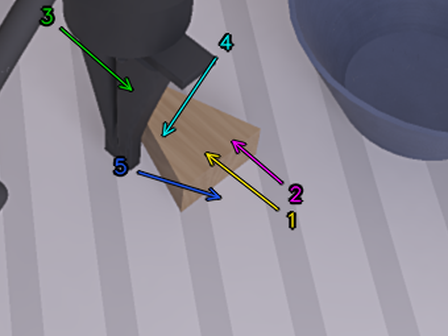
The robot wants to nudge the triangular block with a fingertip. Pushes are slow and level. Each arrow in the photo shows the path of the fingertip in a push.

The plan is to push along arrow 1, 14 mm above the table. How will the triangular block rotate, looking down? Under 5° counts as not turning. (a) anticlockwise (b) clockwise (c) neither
c
